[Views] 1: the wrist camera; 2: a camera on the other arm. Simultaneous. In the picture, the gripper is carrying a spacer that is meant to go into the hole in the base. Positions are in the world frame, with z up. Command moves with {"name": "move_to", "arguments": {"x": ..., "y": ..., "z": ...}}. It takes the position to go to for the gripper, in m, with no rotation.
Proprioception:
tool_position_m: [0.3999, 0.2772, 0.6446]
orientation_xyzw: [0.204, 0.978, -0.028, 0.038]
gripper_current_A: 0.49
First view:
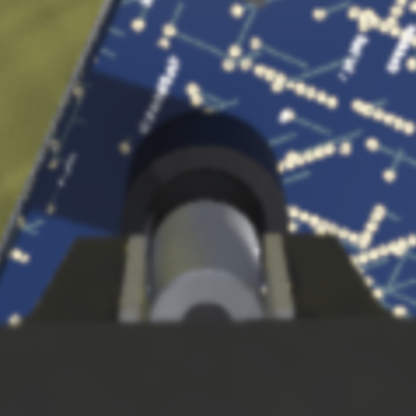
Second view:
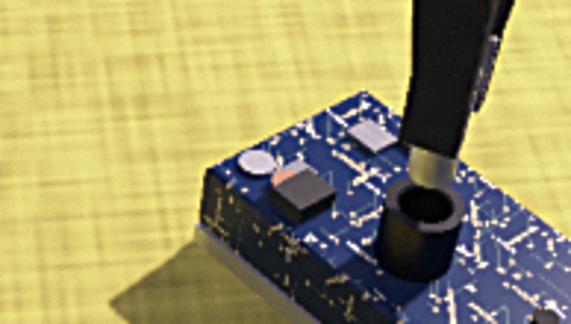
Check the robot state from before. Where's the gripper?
[0.3999, 0.2772, 0.6446]

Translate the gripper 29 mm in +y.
{"name": "move_to", "arguments": {"x": 0.3999, "y": 0.3062, "z": 0.6446}}
